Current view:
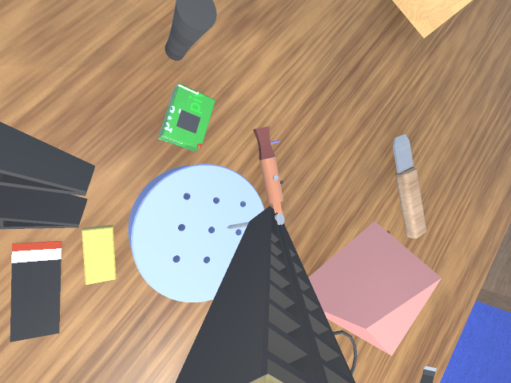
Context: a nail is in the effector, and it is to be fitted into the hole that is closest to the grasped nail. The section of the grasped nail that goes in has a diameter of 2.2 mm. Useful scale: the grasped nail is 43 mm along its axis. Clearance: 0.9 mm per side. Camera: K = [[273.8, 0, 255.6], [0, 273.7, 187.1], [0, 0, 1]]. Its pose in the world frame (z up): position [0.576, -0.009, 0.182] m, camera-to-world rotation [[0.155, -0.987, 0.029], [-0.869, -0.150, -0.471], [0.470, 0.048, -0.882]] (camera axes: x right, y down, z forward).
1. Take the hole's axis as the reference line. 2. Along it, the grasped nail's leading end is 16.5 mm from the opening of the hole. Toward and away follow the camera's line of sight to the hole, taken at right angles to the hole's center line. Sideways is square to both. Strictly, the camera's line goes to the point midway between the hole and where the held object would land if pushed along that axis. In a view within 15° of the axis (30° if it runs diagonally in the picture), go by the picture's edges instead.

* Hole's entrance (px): (211, 230)
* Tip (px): (227, 227)
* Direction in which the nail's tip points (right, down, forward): [-0.60, 0.20, 0.77]
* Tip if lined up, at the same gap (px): (221, 235)
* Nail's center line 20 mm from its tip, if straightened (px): (242, 235)
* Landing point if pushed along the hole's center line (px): (216, 222)
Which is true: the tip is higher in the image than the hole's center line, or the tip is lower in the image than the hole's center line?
Higher
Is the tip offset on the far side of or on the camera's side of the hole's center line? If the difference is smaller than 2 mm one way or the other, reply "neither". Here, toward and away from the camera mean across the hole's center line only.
neither
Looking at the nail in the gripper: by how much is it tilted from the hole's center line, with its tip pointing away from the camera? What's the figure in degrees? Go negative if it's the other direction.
-2
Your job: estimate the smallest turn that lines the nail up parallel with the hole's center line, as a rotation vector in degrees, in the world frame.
[-8, -16, 0]
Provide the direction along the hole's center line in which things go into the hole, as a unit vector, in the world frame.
[0.00, 0.00, -1.00]
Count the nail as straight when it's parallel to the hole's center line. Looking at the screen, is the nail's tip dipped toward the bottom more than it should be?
Yes
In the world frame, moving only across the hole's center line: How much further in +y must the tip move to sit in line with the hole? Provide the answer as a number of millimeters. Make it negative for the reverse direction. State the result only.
+2.4
